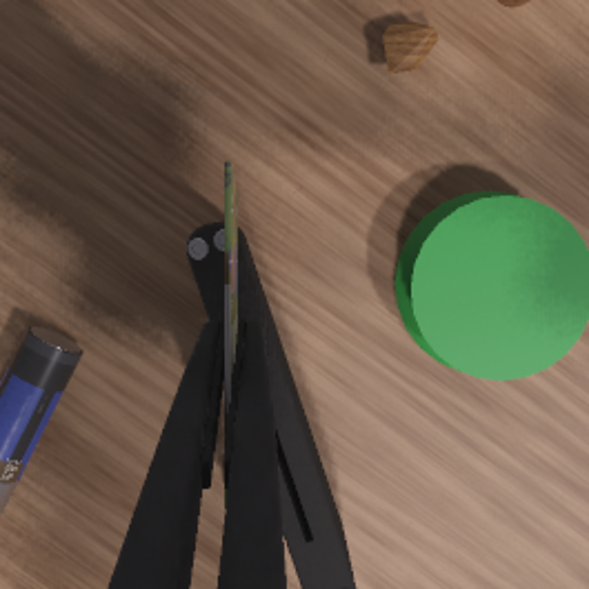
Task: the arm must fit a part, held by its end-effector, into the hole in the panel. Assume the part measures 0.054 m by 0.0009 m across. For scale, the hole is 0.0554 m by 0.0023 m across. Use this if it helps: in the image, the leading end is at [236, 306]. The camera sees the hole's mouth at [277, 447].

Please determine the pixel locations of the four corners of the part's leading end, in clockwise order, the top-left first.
[234, 206], [238, 206], [237, 404], [234, 404]

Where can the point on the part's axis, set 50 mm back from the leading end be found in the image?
[232, 320]

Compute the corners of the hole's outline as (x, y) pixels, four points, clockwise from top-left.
[240, 351], [248, 348], [313, 540], [305, 542]

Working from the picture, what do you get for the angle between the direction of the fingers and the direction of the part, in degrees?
27°

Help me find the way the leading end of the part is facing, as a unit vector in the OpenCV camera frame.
[-0.06, -0.04, 1.00]

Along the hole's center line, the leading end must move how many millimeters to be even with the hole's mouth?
3 mm

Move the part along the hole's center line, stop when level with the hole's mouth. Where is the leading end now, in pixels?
[236, 305]

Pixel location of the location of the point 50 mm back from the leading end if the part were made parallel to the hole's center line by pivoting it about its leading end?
[223, 334]

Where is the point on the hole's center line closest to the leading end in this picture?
[277, 450]

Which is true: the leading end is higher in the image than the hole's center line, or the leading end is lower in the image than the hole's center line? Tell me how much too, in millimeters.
Higher, 38 mm

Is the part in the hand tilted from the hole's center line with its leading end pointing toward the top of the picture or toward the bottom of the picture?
Down

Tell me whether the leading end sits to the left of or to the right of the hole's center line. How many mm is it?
Left, 11 mm

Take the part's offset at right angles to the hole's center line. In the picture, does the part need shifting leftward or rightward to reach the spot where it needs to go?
It needs shifting rightward.

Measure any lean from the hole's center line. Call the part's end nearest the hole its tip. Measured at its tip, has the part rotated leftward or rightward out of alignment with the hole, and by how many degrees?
Leftward, 2°

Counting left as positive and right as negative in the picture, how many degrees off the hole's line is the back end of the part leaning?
-2°

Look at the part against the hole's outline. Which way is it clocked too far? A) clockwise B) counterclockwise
A
